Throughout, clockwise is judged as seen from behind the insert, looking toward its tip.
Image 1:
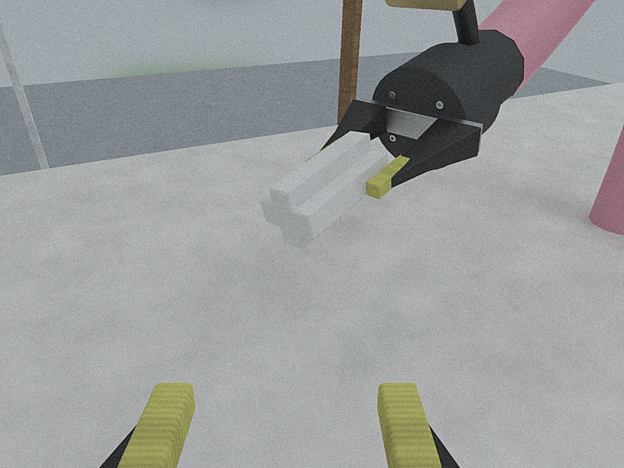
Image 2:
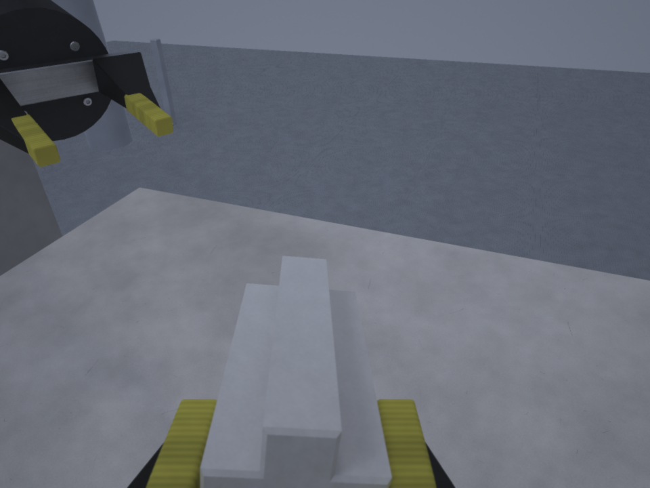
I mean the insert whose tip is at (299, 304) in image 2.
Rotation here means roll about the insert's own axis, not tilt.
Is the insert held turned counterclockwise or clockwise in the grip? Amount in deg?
6° clockwise

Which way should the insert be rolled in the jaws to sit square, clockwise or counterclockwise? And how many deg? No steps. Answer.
6° counterclockwise
